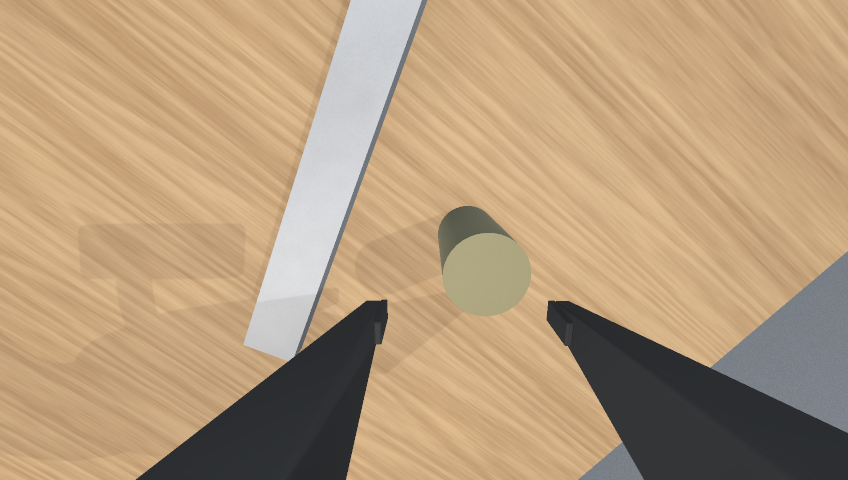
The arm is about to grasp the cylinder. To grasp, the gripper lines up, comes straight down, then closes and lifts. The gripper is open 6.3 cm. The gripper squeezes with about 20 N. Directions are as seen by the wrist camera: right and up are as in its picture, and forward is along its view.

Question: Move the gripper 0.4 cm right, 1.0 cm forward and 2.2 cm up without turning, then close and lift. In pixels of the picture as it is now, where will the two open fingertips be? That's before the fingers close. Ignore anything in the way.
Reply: (400, 252) and (548, 253)

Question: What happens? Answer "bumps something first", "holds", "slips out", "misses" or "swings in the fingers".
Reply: holds
